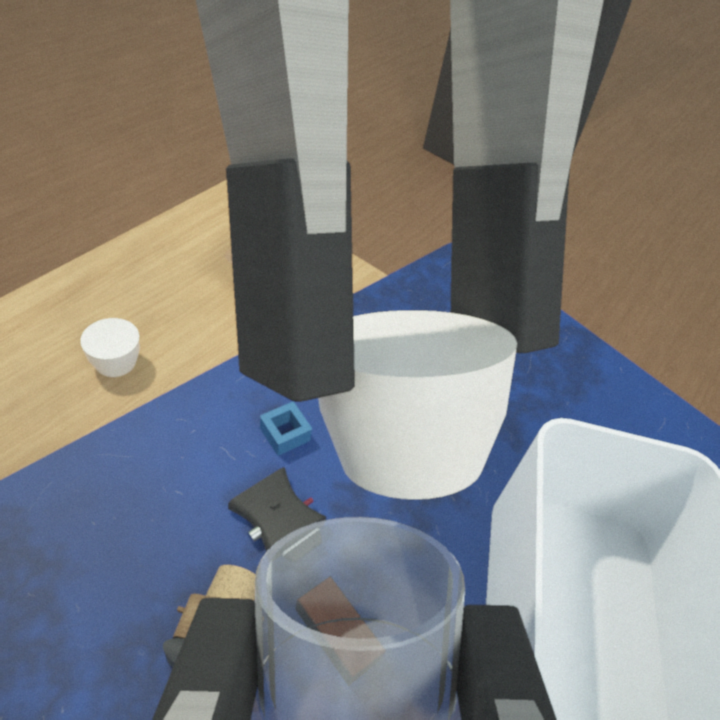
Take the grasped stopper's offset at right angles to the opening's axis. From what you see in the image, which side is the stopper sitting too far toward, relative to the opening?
The right

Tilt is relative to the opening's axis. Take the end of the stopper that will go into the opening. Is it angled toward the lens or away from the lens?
Away from the lens

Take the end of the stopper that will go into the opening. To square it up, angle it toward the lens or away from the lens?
Toward the lens

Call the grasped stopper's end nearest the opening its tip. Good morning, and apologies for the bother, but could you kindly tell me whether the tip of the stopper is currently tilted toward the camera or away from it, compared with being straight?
Away

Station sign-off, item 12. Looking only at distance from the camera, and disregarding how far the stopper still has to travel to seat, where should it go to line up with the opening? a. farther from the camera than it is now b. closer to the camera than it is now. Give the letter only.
b

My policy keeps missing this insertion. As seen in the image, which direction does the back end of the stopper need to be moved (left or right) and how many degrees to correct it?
Right, 2 degrees

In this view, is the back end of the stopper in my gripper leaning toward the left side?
Yes
